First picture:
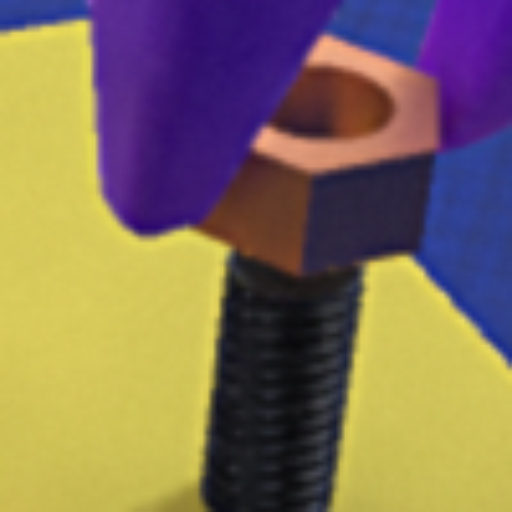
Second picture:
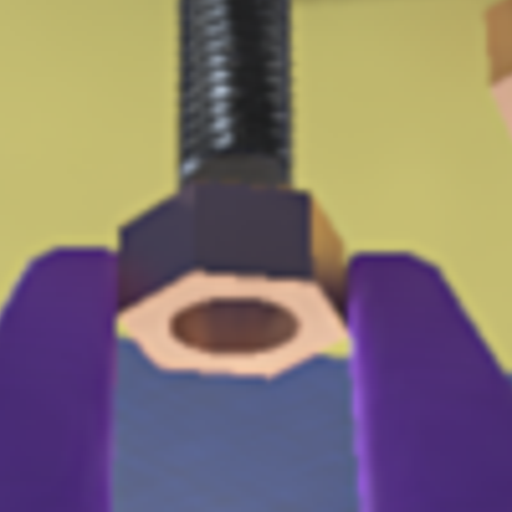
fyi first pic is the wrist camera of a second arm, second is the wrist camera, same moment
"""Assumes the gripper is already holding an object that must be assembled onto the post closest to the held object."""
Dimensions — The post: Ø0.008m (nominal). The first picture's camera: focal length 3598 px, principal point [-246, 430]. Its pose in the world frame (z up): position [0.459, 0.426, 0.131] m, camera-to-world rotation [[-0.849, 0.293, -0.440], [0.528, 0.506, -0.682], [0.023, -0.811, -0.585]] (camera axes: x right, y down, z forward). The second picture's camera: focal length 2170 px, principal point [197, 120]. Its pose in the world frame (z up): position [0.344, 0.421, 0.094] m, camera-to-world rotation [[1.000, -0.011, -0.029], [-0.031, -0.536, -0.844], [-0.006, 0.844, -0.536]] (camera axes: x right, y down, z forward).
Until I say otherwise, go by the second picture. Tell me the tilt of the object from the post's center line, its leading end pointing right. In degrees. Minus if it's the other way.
0

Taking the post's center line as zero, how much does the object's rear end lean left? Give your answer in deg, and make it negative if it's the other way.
0

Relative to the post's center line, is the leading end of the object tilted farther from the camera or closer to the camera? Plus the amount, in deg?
0°
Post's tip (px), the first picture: [296, 260]
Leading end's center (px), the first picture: [305, 208]
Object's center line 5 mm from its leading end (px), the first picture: [314, 130]
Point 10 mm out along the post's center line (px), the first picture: [317, 105]
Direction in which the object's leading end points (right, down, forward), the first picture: [-0.02, 0.81, 0.59]
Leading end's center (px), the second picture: [233, 231]
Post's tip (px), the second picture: [235, 186]
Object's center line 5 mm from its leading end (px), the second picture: [234, 301]
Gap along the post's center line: 3.4 mm
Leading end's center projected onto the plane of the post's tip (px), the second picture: [233, 186]
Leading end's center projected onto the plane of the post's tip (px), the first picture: [298, 259]
